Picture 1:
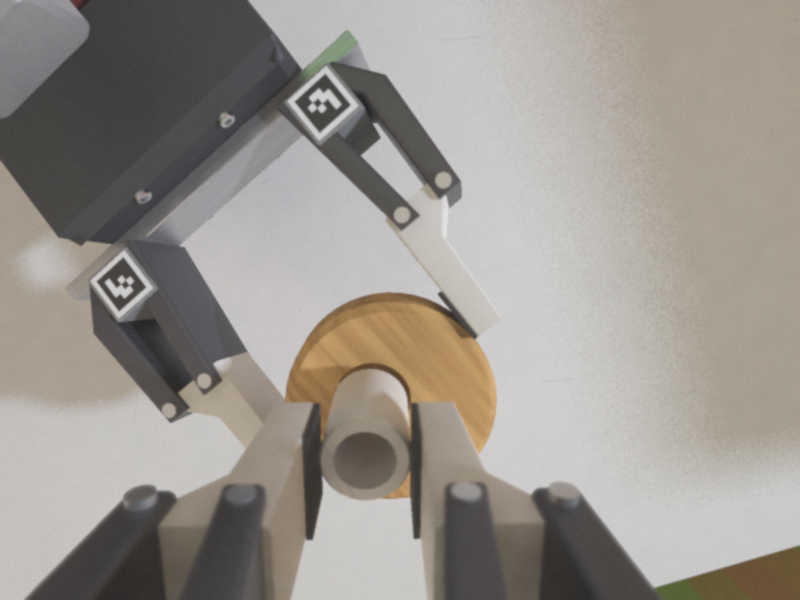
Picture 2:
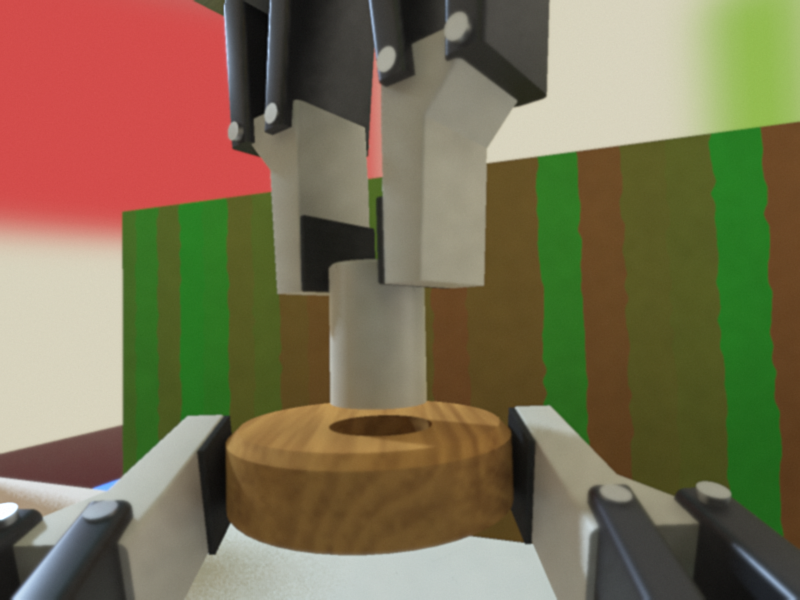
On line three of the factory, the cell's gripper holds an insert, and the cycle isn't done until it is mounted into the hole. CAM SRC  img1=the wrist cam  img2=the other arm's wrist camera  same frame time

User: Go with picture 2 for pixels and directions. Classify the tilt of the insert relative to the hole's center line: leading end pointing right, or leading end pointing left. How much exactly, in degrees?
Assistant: 0 degrees
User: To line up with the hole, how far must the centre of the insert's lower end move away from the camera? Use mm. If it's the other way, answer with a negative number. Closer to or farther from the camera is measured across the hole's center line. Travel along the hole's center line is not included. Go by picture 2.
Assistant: +1
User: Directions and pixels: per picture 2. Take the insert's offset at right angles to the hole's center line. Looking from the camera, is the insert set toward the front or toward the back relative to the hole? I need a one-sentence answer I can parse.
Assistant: It is set toward the front.
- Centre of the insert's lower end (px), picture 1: (370, 403)
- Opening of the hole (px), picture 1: (372, 399)
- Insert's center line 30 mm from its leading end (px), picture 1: (365, 460)
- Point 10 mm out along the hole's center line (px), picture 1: (371, 414)
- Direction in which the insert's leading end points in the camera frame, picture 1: [-0.01, -0.23, 0.97]
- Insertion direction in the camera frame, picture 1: [-0.02, -0.22, 0.98]
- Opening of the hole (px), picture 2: (380, 424)
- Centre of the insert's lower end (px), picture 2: (378, 401)
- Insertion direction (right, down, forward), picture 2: [0.03, 1.00, -0.04]
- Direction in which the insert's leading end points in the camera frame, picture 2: [0.02, 1.00, -0.05]
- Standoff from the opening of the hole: 5 mm
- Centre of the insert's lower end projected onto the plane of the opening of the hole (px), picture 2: (379, 425)
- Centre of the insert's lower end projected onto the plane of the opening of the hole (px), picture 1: (370, 396)
